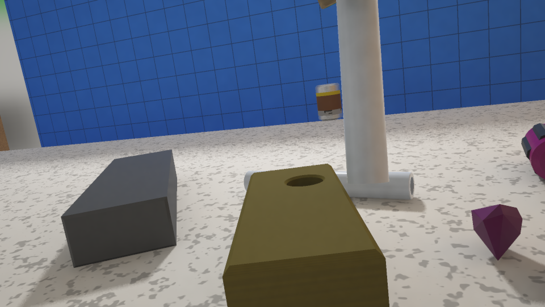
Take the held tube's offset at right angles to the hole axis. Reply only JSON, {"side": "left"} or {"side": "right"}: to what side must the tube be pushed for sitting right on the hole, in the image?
{"side": "left"}
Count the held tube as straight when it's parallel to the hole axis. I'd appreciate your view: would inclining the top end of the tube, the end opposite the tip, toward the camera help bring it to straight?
Yes
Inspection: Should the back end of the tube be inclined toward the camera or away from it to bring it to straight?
The back end should be inclined 13° toward the camera.
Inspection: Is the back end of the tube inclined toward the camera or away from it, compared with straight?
The back end is inclined 13° away from the camera.
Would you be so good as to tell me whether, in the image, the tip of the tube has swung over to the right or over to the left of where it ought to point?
It has swung 2° over to the left.
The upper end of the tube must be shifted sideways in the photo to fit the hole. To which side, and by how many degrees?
Left, 2°
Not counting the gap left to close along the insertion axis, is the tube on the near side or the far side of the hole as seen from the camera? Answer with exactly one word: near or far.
near
